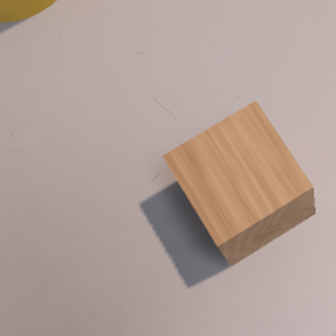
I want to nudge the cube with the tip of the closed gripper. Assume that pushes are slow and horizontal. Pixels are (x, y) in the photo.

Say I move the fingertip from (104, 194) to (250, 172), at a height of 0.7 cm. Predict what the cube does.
It slides, and turns clockwise by about 25° (seen from above).
